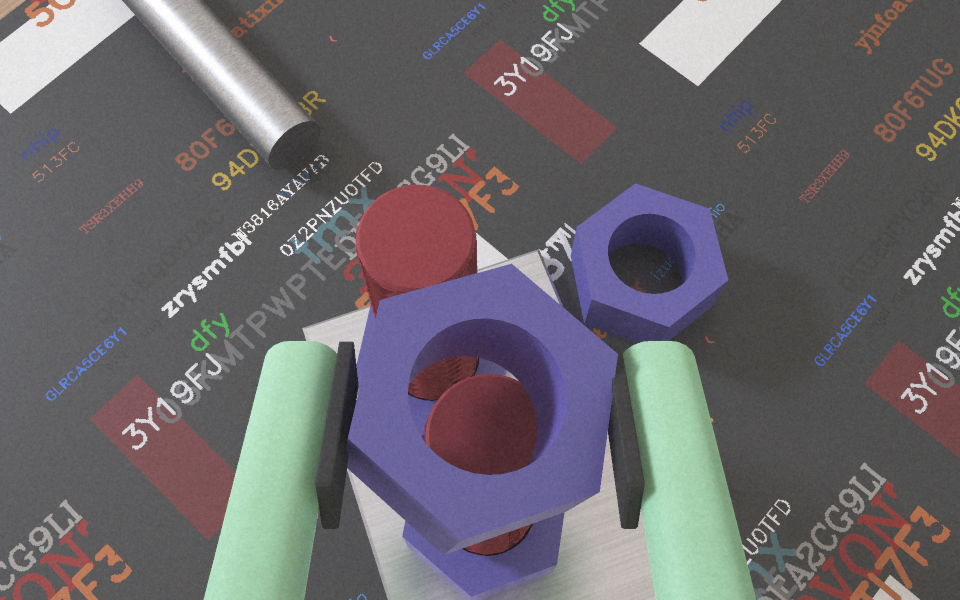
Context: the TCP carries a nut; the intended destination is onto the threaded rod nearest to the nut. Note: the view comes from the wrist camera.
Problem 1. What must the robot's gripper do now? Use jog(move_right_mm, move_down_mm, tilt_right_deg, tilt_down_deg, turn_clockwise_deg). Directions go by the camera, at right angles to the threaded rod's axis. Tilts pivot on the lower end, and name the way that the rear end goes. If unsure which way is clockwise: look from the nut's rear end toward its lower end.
jog(3.9, 0.1, -9, -1, 0)
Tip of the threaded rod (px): (489, 434)
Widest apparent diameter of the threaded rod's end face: 122 px
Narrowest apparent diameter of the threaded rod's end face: 119 px
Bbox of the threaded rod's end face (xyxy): [429, 376, 550, 495]
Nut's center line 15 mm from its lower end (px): (482, 403)
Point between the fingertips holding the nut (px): (480, 362)
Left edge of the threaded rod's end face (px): (428, 434)
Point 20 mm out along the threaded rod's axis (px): (490, 405)
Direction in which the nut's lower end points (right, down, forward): [-0.16, 0.34, 0.92]
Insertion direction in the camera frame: [0.00, 0.36, 0.93]
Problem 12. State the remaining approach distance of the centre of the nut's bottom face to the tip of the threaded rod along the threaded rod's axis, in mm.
Can't tell exactly when looking along the axis: roughly 0 to 13 mm. A side view would settle it.
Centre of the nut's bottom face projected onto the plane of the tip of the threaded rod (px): (468, 434)
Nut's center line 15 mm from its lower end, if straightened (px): (466, 401)
